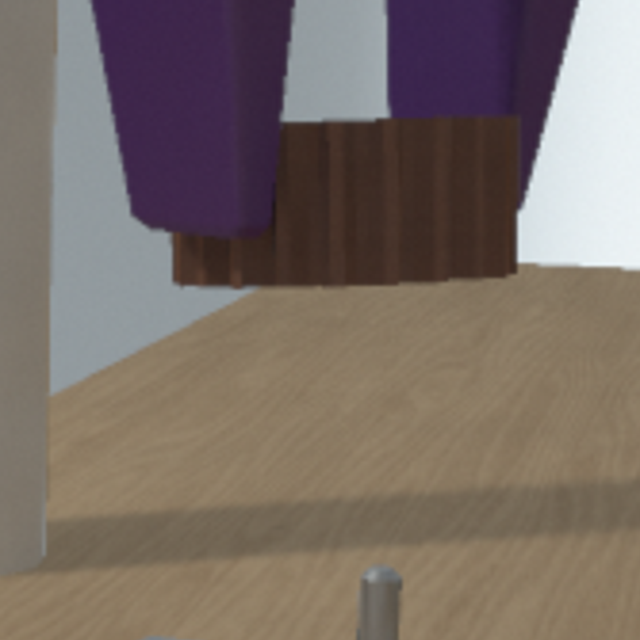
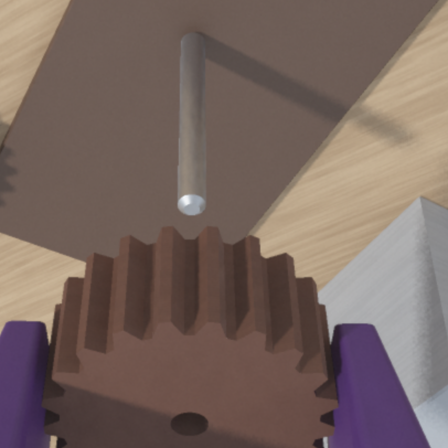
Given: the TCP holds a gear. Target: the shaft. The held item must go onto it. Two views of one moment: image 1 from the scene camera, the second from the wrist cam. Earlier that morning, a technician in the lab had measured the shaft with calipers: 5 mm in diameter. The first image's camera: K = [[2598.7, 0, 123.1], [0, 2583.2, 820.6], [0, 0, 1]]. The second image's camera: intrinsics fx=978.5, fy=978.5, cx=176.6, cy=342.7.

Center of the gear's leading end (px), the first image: (344, 278)
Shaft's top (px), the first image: (381, 568)
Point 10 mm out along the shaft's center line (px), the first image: (385, 486)
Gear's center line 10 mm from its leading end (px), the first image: (343, 192)
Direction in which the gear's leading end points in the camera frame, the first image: [0.03, 0.97, 0.25]
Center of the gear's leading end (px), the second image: (190, 329)
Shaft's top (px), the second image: (191, 209)
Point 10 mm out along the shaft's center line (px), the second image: (191, 250)
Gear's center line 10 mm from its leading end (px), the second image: (189, 380)
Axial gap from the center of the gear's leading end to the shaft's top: 33.7 mm
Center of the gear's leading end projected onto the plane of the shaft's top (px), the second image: (191, 175)
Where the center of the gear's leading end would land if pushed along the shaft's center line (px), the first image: (331, 557)

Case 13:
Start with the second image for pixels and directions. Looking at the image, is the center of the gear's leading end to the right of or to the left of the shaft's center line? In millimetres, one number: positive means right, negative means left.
-0.1

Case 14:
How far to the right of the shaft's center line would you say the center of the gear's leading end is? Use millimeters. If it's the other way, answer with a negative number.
-0.1

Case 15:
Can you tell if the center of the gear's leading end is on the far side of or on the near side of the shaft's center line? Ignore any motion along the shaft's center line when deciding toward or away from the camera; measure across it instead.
Near side

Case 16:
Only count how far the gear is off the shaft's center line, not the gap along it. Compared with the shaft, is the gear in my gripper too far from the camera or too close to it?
It's too close to the camera.

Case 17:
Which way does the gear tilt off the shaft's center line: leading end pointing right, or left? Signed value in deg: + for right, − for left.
-0.1

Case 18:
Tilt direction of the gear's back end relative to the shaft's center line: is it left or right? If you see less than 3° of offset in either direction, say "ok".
ok

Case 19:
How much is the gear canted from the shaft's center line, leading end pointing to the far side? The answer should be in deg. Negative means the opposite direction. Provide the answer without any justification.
+4.7

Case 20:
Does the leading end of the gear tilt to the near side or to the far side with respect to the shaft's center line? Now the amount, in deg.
4.7° to the far side
